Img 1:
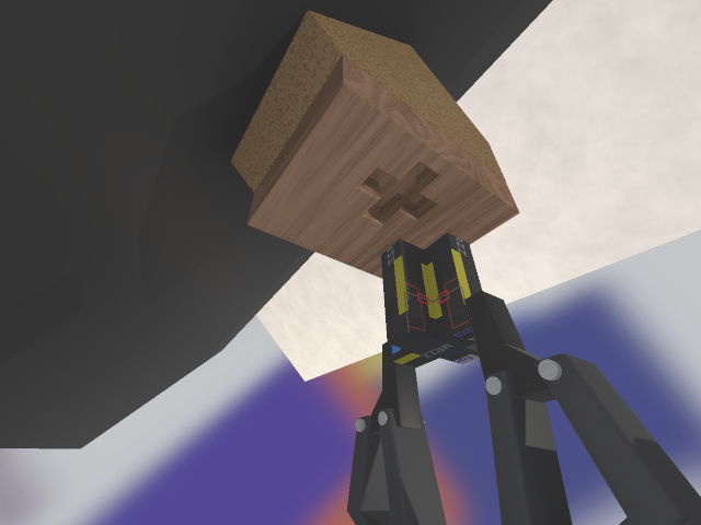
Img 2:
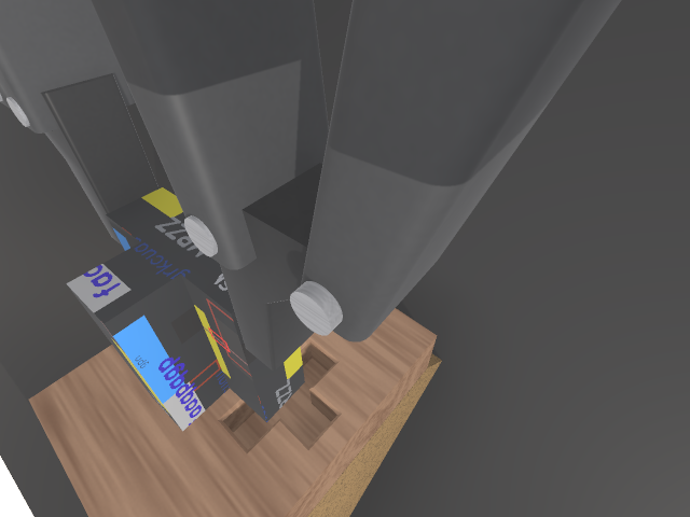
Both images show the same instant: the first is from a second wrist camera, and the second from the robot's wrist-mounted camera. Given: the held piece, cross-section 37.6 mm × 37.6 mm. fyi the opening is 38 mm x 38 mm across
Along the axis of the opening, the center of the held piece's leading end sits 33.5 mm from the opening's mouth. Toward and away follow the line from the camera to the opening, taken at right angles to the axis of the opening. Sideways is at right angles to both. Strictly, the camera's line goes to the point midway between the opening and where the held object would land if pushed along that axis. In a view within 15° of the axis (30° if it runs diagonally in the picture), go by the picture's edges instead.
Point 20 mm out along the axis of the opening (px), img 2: (273, 357)
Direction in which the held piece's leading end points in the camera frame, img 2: [0.00, 0.72, 0.69]
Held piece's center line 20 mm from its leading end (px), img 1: (431, 303)
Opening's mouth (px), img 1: (399, 197)
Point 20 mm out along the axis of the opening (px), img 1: (404, 228)
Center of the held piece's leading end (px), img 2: (233, 355)
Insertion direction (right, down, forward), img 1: [-0.02, -0.81, 0.58]
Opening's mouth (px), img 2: (281, 389)
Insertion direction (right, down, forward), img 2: [0.02, 0.71, 0.71]
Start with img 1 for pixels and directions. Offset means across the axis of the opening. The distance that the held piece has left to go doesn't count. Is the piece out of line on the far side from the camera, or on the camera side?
On the far side from the camera, 8 mm.
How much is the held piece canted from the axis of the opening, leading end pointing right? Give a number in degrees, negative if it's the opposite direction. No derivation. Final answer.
1
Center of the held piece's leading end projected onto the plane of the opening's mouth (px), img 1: (414, 206)
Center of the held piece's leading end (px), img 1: (424, 262)
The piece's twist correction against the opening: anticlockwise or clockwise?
The twist correction is clockwise.
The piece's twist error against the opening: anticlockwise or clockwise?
The twist error is anticlockwise.
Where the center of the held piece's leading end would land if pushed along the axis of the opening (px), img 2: (256, 410)
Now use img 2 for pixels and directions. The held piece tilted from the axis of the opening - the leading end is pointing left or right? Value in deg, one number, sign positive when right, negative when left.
-1
